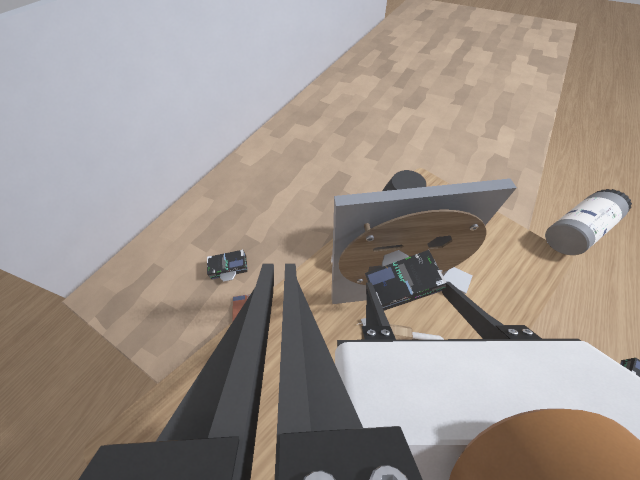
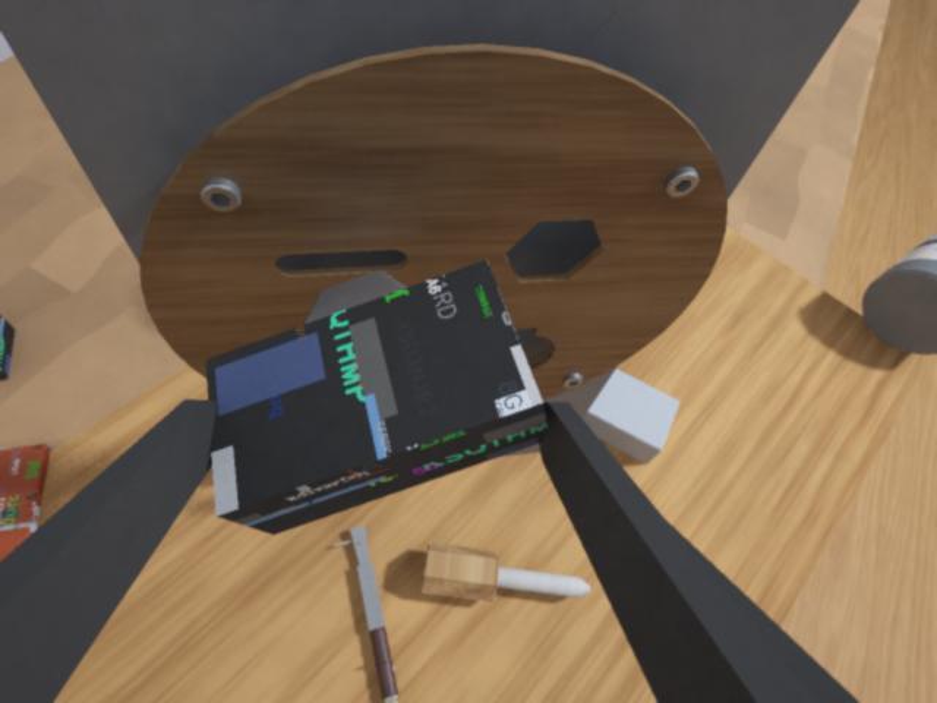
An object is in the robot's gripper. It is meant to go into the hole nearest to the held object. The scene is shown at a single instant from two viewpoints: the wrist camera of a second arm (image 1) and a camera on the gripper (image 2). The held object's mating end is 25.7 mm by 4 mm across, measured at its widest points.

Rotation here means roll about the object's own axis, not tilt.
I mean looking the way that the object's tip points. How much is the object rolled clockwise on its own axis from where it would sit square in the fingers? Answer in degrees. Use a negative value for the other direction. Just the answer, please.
-17
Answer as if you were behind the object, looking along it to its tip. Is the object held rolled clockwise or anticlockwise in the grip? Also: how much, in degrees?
17° anticlockwise
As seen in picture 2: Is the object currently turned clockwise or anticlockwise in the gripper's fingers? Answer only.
anticlockwise
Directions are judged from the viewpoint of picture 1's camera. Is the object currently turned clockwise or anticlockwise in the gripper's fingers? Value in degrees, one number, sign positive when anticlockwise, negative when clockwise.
17
